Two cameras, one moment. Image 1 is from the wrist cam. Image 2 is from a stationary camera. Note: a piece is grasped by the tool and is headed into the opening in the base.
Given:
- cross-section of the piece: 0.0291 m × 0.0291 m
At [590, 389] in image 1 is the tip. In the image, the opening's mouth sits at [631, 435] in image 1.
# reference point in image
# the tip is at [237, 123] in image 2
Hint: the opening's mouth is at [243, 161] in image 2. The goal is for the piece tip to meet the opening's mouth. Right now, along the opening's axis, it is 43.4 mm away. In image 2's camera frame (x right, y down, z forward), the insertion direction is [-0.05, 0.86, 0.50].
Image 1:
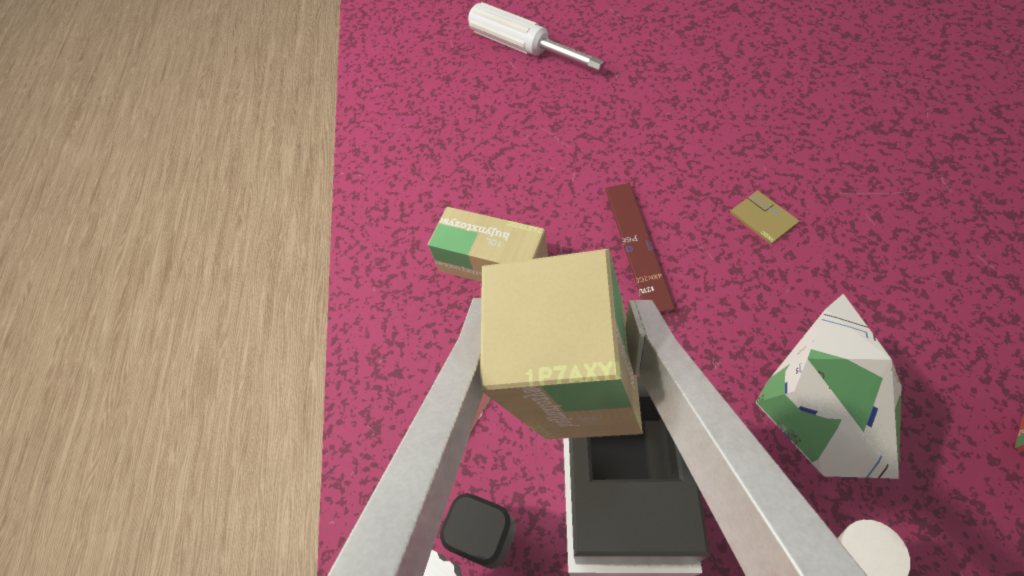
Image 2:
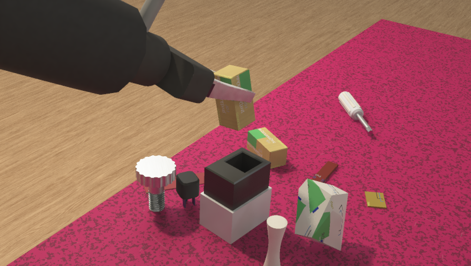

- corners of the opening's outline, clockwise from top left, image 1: [587, 397], [668, 394], [680, 477], [592, 479]
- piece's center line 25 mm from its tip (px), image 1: [576, 367]
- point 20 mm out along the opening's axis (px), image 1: [635, 419]
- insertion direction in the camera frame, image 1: [0.12, 0.50, 0.86]
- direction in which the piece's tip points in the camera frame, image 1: [0.27, 0.40, 0.87]
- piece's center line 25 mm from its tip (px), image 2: [234, 103]
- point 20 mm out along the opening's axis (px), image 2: [244, 146]
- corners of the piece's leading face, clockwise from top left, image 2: [220, 125], [236, 115], [254, 120], [238, 131]
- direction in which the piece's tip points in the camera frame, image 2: [0.13, 0.87, 0.47]
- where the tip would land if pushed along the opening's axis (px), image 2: [235, 155]
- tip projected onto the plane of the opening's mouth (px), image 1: [589, 428]

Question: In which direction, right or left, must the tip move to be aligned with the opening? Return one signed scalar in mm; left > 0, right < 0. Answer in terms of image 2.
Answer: -9.8

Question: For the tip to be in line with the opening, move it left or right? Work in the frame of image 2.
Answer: right

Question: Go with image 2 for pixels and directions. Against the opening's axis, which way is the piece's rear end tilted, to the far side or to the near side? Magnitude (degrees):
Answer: 2° to the far side

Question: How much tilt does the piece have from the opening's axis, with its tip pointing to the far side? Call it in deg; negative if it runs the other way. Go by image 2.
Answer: -2

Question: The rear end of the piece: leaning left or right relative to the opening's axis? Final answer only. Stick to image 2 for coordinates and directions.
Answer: left

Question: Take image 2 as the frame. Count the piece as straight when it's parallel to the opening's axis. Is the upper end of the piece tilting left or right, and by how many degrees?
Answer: Left, 10 degrees

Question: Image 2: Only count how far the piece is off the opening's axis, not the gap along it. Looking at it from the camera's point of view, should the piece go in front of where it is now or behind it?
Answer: front

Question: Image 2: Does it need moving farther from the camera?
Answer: No.

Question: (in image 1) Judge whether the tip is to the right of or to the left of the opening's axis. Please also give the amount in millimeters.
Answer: 15.6 mm left

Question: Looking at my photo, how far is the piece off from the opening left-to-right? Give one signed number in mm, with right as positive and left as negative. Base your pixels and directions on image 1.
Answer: -15.6 mm
